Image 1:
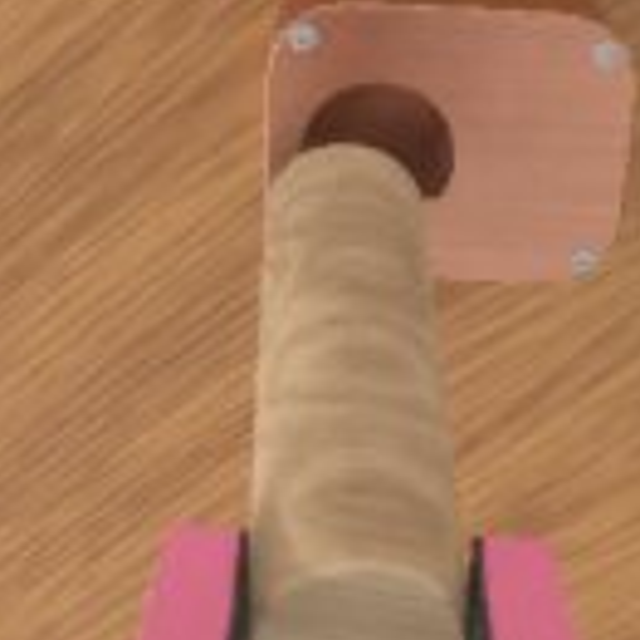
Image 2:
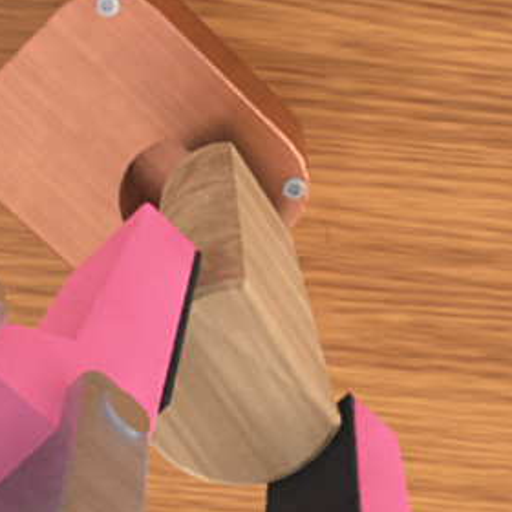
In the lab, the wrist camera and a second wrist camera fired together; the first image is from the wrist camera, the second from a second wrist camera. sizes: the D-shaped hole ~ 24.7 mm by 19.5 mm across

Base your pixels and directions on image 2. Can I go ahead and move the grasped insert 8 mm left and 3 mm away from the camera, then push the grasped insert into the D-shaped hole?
Not yet. Tilt the grasped insert's tail end 2 degrees left and 6 degrees away from the camera, pivoting on its tip. Roll it 12 degrees counterclockwise, as seen from its tail end. Then make that move, and push it straight in.
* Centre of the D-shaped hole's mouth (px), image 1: (377,155)
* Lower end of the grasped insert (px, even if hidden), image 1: (343,211)
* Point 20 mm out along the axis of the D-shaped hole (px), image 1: (380,204)
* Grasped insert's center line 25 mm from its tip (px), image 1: (347,298)
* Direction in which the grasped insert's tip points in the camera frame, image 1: [0.02, -0.69, 0.72]
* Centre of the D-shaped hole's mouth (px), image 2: (185,201)
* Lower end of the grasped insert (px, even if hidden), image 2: (228,208)
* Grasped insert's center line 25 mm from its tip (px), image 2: (231,241)
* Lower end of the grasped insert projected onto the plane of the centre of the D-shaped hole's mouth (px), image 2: (230,196)
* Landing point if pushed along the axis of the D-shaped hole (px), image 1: (344,193)

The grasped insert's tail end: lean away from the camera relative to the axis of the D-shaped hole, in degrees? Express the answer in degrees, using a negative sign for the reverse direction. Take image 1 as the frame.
6

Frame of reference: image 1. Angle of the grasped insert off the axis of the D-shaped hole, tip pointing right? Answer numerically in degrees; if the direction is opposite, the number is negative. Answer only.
-1
